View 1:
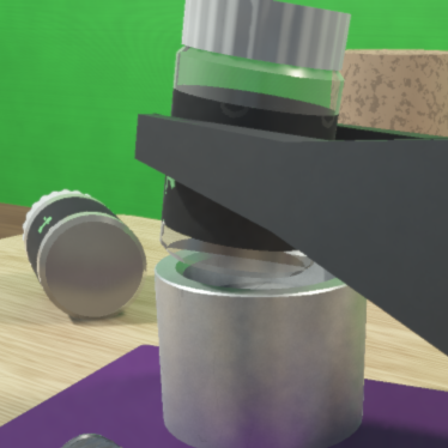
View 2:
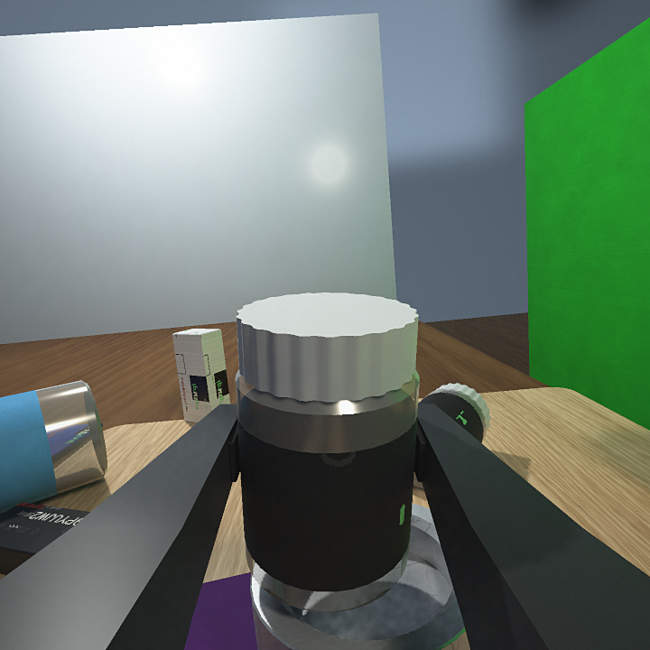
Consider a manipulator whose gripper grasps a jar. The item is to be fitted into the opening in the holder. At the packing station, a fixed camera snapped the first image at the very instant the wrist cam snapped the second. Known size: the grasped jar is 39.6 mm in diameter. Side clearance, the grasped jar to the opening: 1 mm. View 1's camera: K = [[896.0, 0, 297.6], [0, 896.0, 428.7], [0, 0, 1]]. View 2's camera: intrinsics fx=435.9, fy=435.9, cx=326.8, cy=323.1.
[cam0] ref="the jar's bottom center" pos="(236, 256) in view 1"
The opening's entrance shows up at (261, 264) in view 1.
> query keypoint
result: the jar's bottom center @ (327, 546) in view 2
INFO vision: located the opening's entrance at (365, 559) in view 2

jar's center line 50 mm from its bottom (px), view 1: (263, 47)
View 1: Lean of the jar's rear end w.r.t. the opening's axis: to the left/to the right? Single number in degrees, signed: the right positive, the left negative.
9
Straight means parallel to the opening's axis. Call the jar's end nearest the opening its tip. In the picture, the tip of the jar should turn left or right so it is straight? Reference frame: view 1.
right
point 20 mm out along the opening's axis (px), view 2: (359, 484)
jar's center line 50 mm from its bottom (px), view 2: (327, 355)
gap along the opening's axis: 3.8 mm
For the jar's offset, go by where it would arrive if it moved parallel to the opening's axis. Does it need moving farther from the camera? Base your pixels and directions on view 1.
Yes.
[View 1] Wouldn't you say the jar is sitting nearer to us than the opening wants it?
Yes
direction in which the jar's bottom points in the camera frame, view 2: [0.00, 0.96, 0.27]
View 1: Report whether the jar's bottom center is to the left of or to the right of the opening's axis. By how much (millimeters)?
left, 6.4 mm
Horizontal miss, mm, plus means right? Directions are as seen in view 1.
-6.4 mm
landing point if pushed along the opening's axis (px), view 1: (237, 271)
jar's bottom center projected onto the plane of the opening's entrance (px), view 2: (328, 560)
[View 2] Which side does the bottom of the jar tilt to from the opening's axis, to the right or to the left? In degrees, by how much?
left, 5°
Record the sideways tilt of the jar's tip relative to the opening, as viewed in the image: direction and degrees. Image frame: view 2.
Left, 5°
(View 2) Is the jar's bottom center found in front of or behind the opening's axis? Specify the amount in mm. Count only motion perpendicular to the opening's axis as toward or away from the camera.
behind, 1.2 mm
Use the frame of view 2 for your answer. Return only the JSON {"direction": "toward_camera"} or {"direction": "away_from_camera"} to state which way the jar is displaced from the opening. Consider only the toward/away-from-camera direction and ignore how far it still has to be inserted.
{"direction": "away_from_camera"}
